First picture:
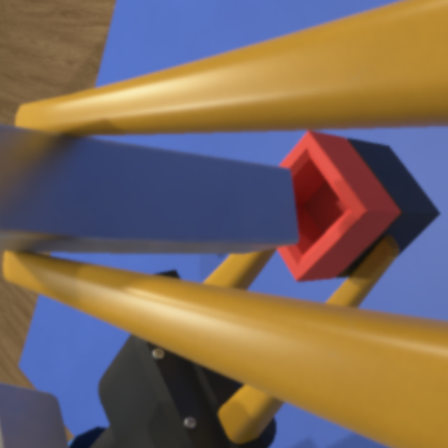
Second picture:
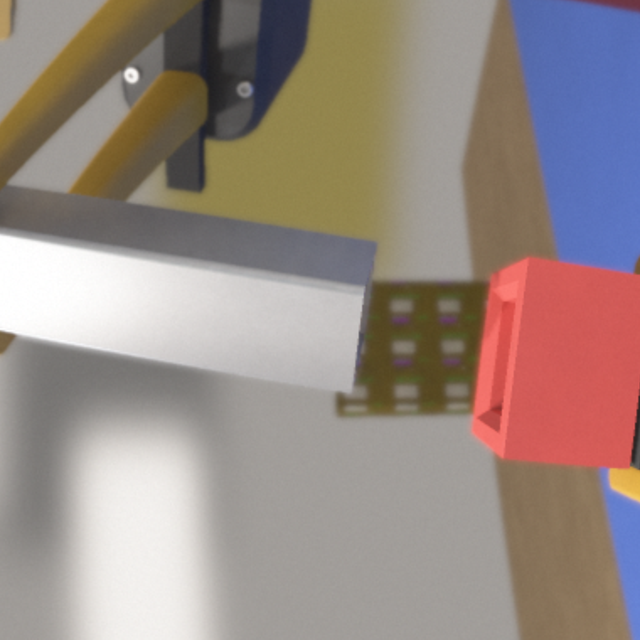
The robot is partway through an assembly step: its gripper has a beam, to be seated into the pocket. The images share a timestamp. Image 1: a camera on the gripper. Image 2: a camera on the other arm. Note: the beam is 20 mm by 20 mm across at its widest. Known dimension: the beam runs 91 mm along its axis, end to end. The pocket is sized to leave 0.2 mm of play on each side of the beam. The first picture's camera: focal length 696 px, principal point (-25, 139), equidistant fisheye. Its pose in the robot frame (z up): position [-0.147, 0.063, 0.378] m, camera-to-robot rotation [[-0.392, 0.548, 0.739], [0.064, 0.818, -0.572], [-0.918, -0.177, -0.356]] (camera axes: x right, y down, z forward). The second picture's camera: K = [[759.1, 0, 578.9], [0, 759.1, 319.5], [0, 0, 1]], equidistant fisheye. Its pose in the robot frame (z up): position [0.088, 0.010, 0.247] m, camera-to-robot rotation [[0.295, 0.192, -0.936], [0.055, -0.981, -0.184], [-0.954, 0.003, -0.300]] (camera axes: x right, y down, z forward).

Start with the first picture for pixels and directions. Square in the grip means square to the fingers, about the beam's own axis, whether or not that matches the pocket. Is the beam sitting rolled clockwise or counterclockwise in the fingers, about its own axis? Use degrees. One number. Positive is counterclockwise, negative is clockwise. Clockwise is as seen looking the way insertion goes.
14
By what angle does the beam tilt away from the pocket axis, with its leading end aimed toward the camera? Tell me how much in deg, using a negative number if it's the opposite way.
-3
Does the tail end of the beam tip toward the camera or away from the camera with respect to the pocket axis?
toward
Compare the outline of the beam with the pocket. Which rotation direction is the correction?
Counterclockwise
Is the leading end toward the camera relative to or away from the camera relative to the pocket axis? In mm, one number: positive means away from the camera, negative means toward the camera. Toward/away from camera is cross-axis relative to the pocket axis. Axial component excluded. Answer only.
-3.4
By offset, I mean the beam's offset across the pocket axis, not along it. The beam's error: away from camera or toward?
Toward the camera.
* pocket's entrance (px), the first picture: (303, 206)
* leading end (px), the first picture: (264, 211)
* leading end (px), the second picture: (364, 315)
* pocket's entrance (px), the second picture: (495, 355)
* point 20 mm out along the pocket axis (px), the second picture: (379, 339)
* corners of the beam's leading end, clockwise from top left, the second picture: (378, 239), (365, 336), (351, 397), (364, 289)
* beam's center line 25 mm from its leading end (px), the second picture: (223, 292)
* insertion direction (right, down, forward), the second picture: [0.95, 0.13, 0.28]
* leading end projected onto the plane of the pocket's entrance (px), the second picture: (496, 333)
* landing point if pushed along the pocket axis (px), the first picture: (312, 213)
